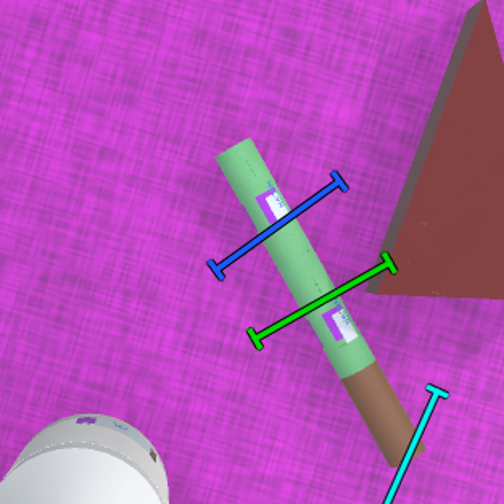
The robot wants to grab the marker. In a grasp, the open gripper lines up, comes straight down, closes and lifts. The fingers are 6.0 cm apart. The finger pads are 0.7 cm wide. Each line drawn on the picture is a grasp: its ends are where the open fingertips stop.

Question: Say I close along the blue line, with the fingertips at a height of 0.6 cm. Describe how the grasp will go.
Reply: It's held firmly, and lifts cleanly.
